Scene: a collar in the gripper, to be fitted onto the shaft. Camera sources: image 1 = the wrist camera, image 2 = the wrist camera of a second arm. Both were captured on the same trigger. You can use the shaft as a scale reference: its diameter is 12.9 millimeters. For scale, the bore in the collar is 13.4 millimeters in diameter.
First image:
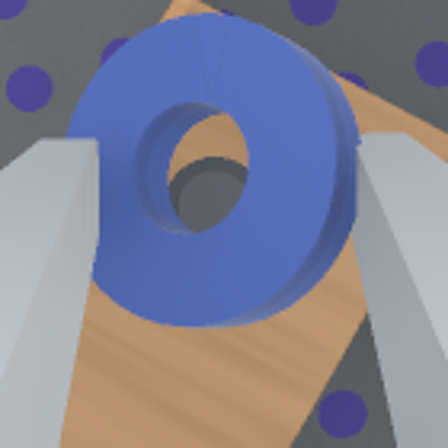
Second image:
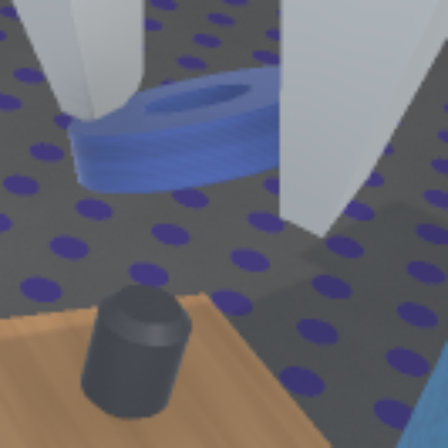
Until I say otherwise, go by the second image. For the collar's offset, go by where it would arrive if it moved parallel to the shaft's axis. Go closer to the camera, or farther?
Closer.
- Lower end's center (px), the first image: (222, 176)
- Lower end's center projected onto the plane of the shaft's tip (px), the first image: (224, 195)
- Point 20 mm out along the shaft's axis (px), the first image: (211, 191)
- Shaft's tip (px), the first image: (214, 205)
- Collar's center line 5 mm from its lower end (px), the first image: (198, 170)
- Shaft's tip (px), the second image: (148, 304)
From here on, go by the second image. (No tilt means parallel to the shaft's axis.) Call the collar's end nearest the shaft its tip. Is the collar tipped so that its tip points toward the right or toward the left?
Its tip points toward the right.
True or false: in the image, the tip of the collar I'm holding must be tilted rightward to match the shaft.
False
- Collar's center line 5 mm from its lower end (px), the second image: (198, 115)
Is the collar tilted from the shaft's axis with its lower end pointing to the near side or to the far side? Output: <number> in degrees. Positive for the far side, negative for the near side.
-14
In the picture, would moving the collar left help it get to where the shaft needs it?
Yes
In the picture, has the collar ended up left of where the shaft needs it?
No
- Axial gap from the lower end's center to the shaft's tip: 2.32 cm
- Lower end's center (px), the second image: (205, 155)
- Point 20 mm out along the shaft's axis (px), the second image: (185, 176)
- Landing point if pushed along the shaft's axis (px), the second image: (161, 304)
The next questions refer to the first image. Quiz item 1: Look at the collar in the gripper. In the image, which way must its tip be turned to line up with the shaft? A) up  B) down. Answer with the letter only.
A
